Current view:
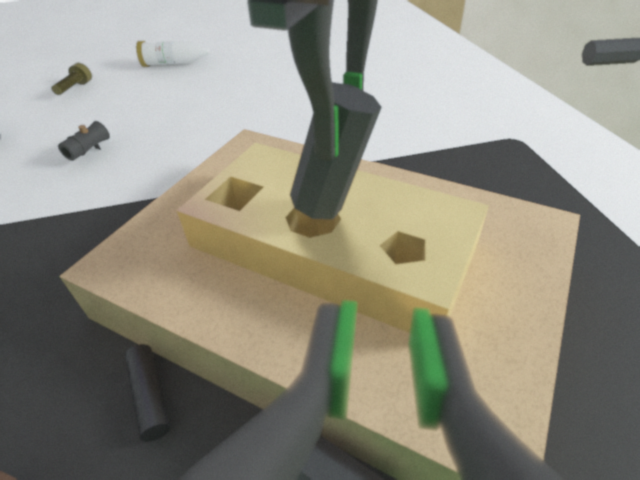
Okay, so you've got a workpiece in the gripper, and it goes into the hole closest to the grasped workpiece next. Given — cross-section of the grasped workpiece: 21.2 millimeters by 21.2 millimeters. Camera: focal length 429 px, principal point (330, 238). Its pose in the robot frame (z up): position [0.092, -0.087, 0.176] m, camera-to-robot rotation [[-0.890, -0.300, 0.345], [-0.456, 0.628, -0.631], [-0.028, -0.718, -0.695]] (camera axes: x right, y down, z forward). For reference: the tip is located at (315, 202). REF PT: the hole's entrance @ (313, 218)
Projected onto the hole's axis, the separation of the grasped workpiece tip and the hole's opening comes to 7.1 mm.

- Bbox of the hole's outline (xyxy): [285, 201, 340, 237]
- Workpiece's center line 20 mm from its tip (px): (329, 162)
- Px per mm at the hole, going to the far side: 1.5
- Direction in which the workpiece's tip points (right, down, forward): [-0.28, 0.72, 0.63]
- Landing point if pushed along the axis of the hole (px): (316, 215)
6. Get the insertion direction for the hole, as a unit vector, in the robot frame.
[0.00, 0.00, -1.00]
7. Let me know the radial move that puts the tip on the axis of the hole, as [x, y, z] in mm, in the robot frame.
[0.4, 2.3, 0.0]
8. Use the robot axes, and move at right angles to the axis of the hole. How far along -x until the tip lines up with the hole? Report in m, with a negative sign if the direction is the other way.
0.000
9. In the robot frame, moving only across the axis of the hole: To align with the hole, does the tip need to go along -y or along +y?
+y
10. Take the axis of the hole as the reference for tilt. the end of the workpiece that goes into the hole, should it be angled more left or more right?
right
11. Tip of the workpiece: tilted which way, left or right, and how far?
18.3° to the left
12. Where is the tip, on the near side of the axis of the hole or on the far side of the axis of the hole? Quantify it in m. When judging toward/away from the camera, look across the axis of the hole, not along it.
0.002 m to the far side
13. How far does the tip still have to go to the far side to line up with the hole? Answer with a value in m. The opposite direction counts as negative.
-0.002
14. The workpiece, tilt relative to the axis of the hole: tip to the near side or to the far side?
Near side
